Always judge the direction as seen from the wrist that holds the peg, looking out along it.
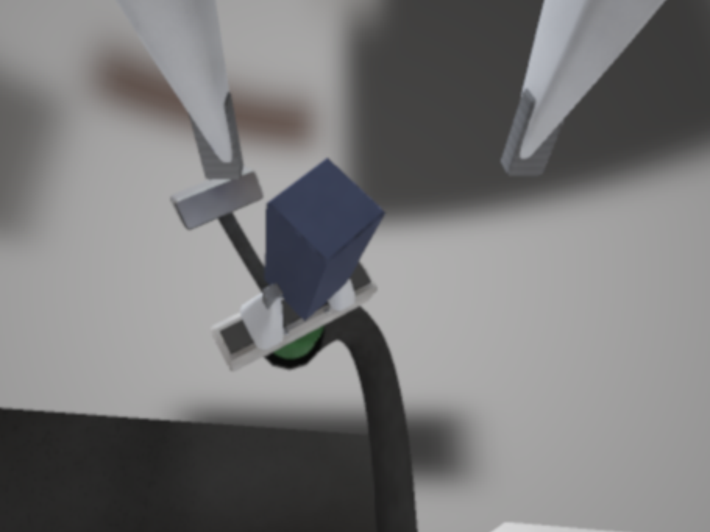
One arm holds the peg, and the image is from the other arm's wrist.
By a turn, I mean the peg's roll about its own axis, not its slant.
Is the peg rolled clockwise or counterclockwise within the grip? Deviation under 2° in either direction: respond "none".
Clockwise

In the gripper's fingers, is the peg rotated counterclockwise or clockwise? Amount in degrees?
Clockwise, 15°

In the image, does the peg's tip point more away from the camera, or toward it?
Toward
